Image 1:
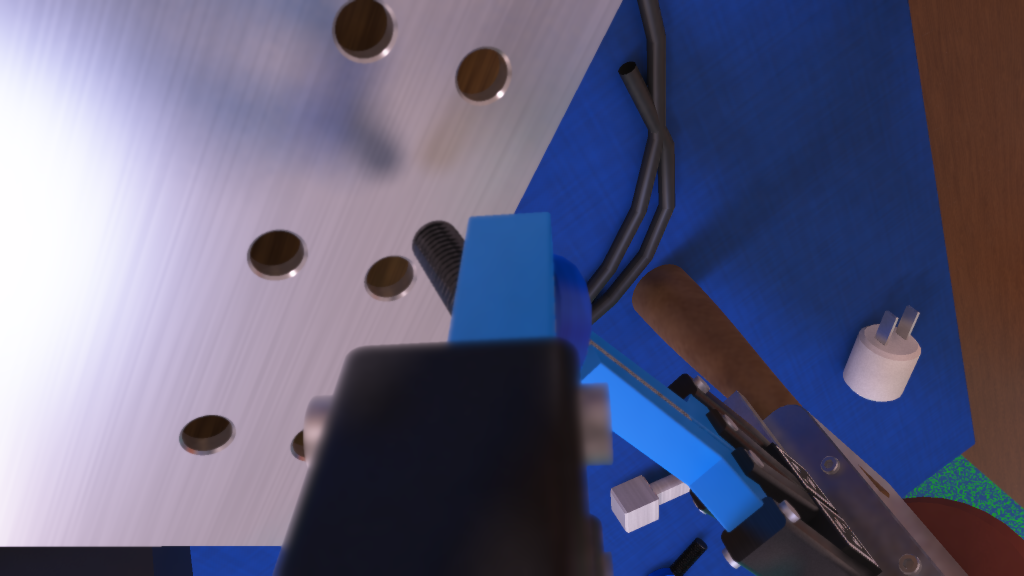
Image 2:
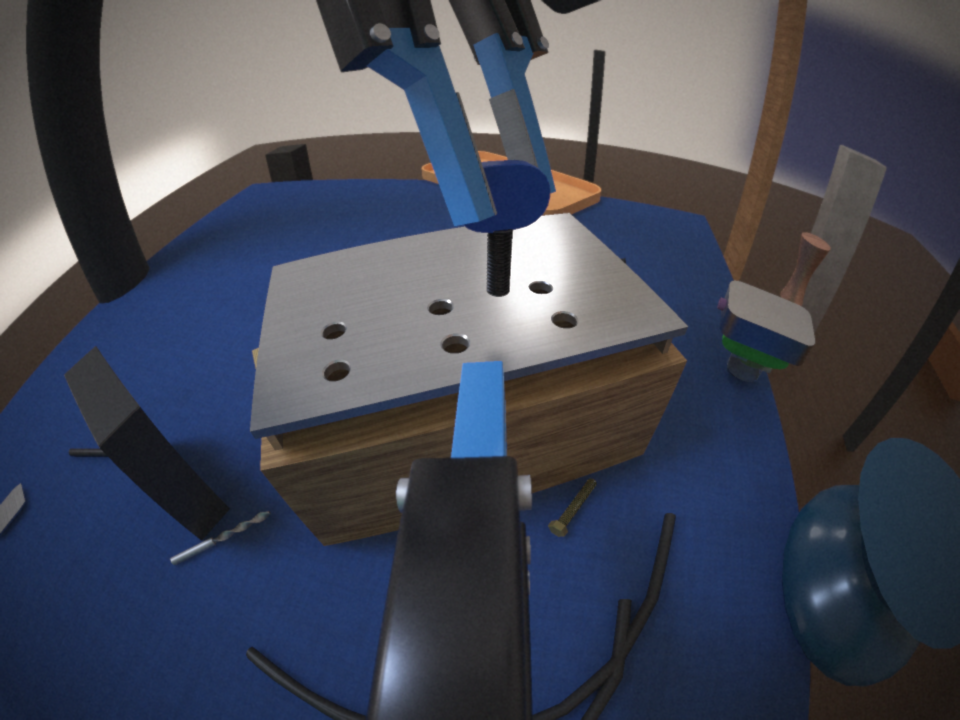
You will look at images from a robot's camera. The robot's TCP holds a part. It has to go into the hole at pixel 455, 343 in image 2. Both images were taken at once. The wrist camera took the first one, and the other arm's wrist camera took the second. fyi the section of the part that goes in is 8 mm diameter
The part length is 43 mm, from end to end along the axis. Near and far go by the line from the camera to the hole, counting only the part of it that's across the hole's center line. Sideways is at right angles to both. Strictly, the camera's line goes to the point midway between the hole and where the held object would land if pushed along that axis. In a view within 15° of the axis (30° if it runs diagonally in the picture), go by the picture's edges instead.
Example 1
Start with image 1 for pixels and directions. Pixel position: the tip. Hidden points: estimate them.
(435, 241)

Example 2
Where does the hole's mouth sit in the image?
(391, 278)

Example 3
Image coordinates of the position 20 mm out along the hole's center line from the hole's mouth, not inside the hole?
(424, 343)

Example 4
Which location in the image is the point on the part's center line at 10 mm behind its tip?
(455, 272)

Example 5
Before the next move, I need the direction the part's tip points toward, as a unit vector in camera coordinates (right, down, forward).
[-0.38, -0.51, 0.77]

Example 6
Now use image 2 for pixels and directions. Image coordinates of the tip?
(498, 290)

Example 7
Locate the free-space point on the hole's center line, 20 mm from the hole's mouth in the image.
(451, 294)

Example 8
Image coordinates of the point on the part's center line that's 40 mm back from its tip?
(502, 171)

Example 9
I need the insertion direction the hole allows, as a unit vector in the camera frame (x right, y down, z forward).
[0.02, 0.72, 0.70]

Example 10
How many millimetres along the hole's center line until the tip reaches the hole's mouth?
15.2 mm

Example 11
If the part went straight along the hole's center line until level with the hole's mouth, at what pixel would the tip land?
(497, 326)

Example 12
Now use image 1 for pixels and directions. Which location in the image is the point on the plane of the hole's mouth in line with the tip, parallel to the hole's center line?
(407, 197)

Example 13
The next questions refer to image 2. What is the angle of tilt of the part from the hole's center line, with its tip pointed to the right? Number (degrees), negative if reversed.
-1.3

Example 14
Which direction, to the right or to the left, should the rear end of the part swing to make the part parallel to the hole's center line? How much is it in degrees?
left, 1.3 degrees

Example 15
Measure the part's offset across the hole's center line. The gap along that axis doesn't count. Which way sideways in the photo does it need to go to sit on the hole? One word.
left

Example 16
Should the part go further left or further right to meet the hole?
left

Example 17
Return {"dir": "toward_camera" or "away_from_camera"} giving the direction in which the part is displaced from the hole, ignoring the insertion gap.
{"dir": "away_from_camera"}

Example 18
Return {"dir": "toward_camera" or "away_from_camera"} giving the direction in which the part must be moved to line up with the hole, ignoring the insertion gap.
{"dir": "toward_camera"}

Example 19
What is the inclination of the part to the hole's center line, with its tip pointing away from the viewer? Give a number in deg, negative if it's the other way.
-2.3

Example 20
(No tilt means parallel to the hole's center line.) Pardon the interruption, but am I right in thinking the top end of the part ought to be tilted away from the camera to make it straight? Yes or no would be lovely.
No
